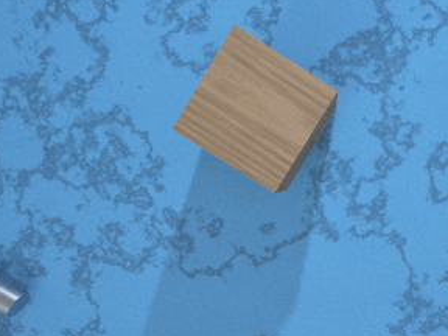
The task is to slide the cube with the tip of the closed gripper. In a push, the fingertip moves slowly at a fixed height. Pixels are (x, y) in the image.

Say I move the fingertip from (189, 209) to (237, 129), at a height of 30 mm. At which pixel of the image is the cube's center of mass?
(263, 118)

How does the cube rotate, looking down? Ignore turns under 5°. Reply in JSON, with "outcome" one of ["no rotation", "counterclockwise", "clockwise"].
{"outcome": "clockwise"}
